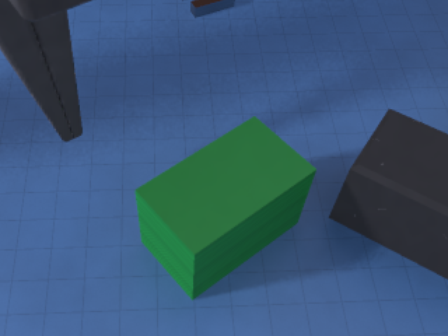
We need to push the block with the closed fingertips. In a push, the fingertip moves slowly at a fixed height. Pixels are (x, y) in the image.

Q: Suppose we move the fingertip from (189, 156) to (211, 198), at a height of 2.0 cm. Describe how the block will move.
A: It slides along with almost no turn.
